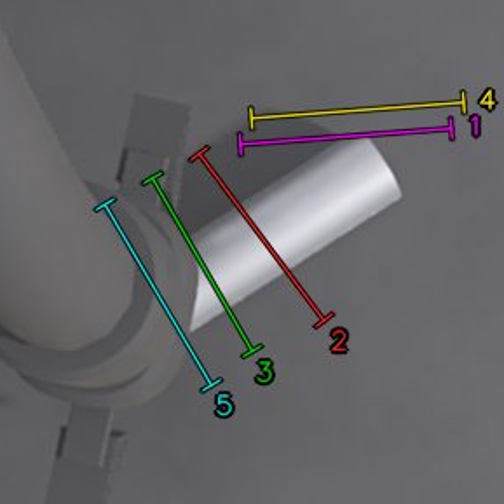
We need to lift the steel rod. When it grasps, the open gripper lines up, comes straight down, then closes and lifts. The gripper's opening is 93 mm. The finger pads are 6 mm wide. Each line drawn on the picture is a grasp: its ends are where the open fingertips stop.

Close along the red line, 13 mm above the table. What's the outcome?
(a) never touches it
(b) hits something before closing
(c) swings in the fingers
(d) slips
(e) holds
e
